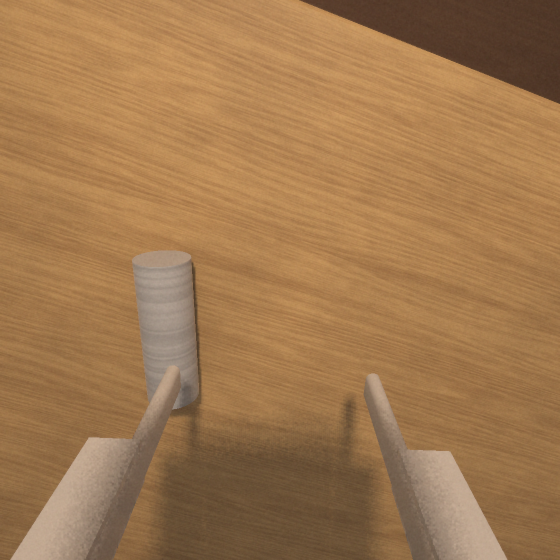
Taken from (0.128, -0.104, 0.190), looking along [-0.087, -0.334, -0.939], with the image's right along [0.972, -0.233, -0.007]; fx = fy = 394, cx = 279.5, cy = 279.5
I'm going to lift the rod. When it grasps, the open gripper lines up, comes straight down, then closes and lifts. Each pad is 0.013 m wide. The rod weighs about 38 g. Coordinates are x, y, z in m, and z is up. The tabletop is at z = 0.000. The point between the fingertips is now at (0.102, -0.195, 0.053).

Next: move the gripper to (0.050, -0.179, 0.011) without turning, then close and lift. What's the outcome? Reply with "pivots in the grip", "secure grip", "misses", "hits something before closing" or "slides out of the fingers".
secure grip

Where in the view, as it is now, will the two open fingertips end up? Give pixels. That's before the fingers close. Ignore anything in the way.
(93, 324) and (241, 330)

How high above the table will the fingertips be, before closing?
0.011 m

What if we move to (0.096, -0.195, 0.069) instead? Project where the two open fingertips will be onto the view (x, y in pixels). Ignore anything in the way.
(155, 405) and (356, 413)

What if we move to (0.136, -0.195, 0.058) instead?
(259, 369) and (452, 376)

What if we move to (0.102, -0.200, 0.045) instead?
(189, 376) and (362, 383)
